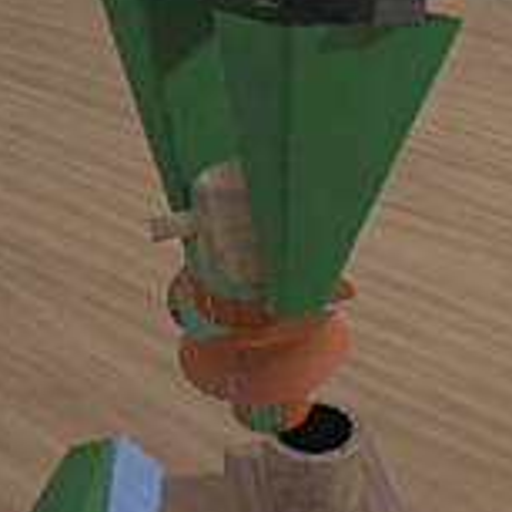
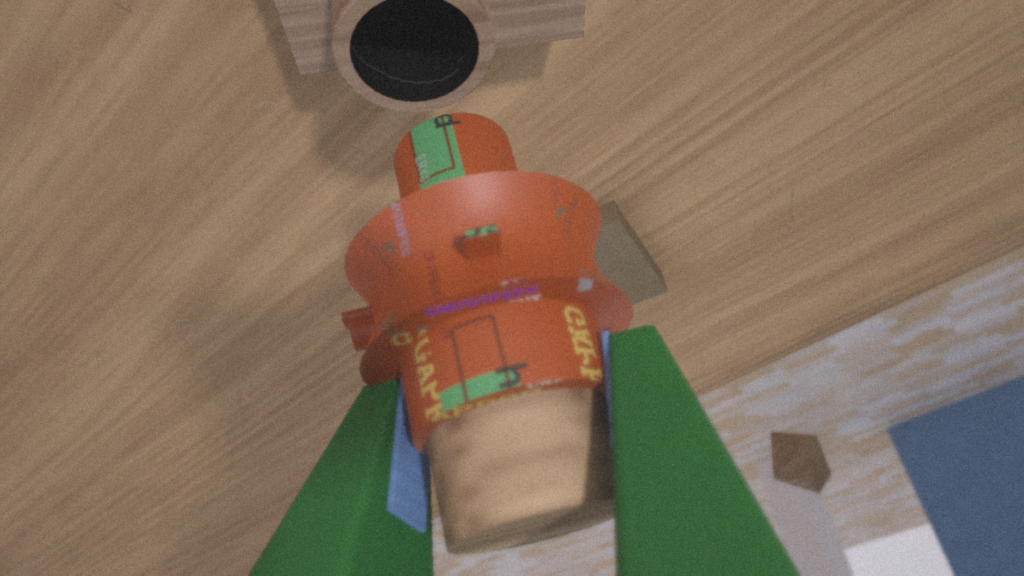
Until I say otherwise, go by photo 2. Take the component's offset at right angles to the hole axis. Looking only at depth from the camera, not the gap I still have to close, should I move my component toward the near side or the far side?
Toward the near side.
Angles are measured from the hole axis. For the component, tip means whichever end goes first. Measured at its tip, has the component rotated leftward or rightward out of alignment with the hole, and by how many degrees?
Leftward, 4.7°
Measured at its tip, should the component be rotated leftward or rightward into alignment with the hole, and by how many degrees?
Rightward, 4.7°
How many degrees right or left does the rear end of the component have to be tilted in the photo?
4.7° left.
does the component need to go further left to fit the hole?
yes
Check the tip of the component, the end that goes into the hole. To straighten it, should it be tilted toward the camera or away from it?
Away from it
